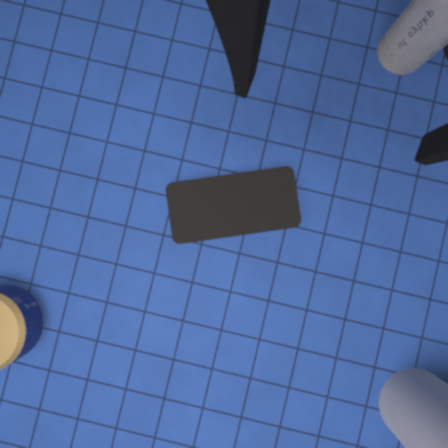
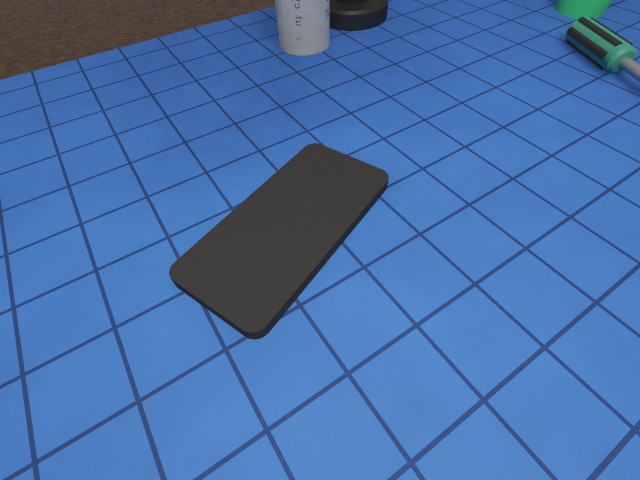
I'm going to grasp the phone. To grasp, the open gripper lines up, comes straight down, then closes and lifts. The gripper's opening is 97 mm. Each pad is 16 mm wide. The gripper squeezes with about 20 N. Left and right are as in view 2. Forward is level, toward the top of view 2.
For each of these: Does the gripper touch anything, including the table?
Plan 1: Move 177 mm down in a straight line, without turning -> Yes
